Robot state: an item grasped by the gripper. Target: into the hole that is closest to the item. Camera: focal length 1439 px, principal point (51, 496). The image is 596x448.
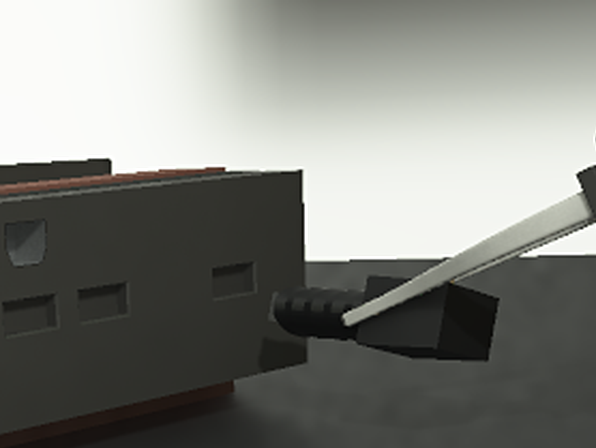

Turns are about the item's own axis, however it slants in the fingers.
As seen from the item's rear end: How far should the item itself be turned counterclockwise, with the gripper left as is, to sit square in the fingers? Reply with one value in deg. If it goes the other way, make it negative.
19
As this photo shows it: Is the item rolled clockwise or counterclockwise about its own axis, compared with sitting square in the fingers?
Clockwise
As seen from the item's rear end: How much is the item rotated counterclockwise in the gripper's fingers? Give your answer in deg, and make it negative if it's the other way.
-19
